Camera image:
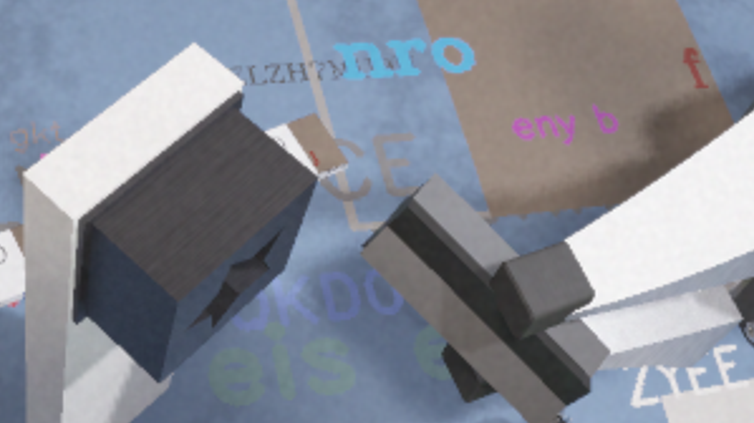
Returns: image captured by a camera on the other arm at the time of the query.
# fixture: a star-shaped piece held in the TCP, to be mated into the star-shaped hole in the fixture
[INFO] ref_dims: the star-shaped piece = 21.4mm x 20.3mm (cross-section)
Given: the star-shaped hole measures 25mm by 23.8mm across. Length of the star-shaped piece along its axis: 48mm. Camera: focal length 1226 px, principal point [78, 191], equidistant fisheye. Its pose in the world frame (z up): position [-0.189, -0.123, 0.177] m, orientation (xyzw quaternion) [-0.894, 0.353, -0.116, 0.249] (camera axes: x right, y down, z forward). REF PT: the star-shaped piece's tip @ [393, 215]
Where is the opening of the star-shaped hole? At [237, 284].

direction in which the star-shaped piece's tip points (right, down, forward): [-0.71, -0.70, 0.13]
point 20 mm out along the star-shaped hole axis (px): [320, 359]
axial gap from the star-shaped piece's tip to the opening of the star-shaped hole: 11 mm
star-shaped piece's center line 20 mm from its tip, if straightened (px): [475, 284]
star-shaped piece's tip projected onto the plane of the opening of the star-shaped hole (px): [351, 179]

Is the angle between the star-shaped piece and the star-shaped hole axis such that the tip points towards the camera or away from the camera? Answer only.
towards

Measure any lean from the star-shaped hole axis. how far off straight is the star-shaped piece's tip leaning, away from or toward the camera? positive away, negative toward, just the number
-14°

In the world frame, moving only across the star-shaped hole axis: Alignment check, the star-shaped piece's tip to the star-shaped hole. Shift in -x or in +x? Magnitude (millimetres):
32 mm -x

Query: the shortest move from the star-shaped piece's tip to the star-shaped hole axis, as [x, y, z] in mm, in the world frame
[-32.4, 0.0, -0.1]

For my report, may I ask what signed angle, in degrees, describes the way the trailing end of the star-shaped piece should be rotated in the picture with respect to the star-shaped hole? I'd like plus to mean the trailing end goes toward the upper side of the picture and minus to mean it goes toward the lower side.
+4°

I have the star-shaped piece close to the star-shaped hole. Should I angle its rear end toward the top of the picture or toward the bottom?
Top

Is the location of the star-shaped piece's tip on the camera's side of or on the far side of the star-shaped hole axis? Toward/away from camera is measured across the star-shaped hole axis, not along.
far side

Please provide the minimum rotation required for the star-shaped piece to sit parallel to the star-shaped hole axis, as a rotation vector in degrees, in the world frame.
[-14, 0, -4]

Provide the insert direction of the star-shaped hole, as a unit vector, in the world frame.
[0.00, 1.00, 0.00]
